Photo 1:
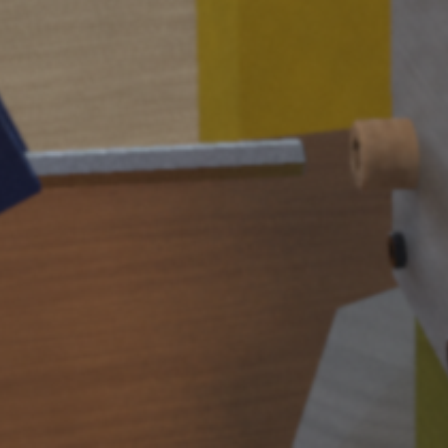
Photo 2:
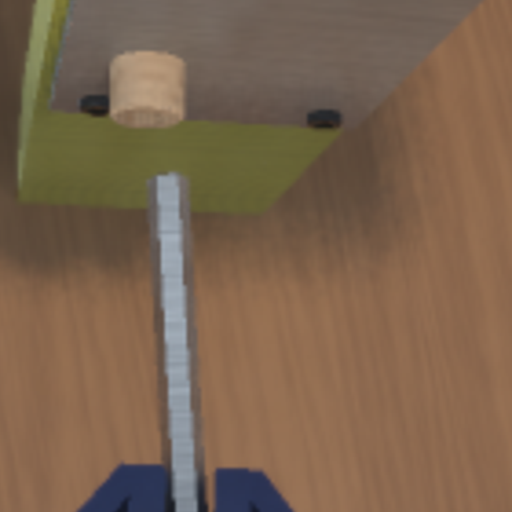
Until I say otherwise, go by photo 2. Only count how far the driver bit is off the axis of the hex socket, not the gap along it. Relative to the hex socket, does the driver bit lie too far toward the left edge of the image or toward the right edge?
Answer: It lies too far toward the right edge.

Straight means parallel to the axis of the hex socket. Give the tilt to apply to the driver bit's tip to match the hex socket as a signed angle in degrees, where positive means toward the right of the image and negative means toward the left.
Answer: +4°

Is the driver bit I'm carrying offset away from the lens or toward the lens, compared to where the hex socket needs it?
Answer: It's offset toward the lens.

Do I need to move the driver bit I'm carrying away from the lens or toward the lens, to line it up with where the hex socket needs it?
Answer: I need to move it away from the lens.
